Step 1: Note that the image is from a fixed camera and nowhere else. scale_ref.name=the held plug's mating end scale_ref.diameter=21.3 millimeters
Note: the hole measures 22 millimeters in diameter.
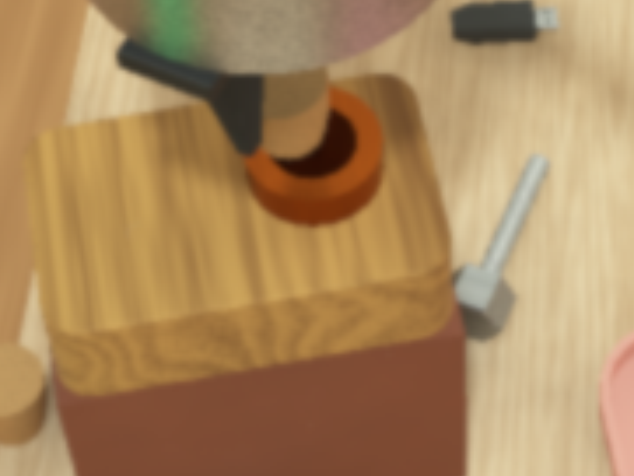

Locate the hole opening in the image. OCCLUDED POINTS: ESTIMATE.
[312, 141]
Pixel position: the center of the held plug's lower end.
[289, 127]
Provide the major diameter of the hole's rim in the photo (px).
91 px
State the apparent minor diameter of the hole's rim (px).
74 px
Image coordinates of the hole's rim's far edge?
[308, 105]
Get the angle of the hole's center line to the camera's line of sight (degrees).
35°
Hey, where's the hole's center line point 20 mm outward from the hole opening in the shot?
[307, 92]
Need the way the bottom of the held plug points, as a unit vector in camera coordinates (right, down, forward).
[0.10, 0.58, 0.81]
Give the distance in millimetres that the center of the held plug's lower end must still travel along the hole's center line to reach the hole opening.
17.8 mm
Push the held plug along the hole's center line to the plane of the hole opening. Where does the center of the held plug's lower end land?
[293, 170]
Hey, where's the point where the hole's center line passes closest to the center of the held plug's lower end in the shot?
[308, 98]
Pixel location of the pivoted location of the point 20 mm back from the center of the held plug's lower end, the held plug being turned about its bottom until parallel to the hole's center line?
[283, 77]
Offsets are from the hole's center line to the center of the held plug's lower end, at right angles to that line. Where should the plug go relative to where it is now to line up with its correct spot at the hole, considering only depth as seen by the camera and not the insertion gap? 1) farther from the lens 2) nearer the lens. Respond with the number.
1
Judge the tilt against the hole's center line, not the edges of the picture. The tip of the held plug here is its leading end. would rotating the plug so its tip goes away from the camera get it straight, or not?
no
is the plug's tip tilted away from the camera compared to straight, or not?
yes
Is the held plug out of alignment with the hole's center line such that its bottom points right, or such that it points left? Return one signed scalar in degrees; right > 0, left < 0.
3
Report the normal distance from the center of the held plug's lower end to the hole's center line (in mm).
9.5 mm
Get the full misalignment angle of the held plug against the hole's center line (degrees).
5°
